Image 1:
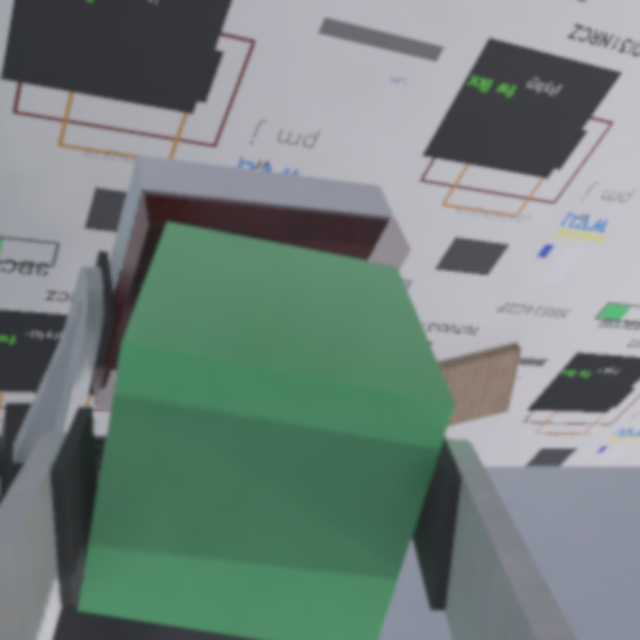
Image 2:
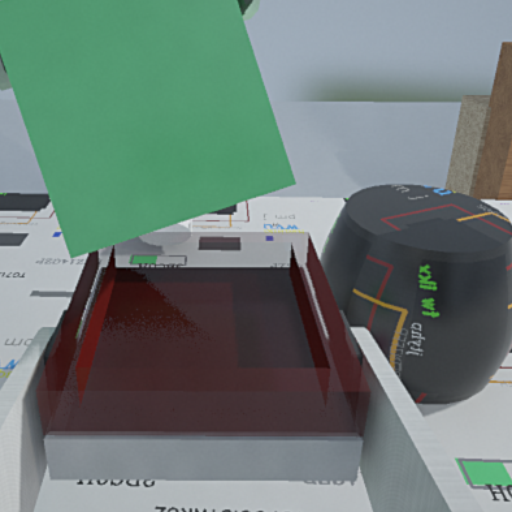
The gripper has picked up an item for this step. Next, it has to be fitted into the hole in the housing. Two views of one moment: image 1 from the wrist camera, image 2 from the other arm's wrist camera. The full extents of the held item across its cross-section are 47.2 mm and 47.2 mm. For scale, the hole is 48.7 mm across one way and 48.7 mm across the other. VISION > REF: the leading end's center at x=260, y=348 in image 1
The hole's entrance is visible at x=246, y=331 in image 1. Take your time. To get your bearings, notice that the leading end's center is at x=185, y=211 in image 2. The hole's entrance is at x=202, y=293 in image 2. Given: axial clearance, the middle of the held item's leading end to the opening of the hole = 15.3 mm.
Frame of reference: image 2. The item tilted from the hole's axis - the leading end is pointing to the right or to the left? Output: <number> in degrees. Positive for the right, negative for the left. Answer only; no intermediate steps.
18
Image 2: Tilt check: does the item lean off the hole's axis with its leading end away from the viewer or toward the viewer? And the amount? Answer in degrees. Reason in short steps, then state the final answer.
If it were straight, the item would be seen about 64° from end-on
It's seen about 86° from end-on
Its tail end leans 86 - 64 = 22° away from the viewer, so its leading end points toward the viewer
=> 22° toward
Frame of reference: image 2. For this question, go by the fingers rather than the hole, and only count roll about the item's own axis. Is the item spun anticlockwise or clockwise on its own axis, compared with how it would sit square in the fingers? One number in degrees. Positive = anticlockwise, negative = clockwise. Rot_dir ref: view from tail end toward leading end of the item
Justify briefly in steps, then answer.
Across its leading end, its midline runs from x=93, y=241 to x=278, y=180
Square in the fingers, that would run from x=91, y=243 to x=274, y=180
So it's rolled about 10° clockwise
=> -10
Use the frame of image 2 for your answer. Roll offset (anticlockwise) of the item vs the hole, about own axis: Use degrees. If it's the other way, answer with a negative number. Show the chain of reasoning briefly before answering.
Across its leading end, its midline runs from x=93, y=241 to x=278, y=180
Matched to the hole, that would run from x=95, y=240 to x=279, y=180
So it's rolled about 4° anticlockwise
=> 4
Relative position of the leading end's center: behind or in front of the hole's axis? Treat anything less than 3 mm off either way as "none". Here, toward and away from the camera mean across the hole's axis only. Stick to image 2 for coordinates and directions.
behind
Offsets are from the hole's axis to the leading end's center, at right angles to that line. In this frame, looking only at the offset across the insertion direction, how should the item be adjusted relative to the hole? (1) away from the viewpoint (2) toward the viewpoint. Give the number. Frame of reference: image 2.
2
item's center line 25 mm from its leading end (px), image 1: x=258, y=412
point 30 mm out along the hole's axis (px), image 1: x=274, y=441
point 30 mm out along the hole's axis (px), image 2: x=202, y=173
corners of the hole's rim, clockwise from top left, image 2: x=114, y=242, x=291, y=242, x=330, y=368, x=75, y=367
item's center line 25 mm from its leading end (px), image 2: x=153, y=112
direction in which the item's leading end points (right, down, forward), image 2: [0.31, 0.95, 0.04]
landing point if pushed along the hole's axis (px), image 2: x=186, y=265
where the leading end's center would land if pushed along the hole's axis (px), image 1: x=246, y=294
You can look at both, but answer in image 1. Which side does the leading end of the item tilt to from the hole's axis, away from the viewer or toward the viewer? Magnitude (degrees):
26° away
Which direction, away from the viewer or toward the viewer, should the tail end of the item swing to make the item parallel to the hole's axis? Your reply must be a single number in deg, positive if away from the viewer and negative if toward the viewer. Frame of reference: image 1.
26
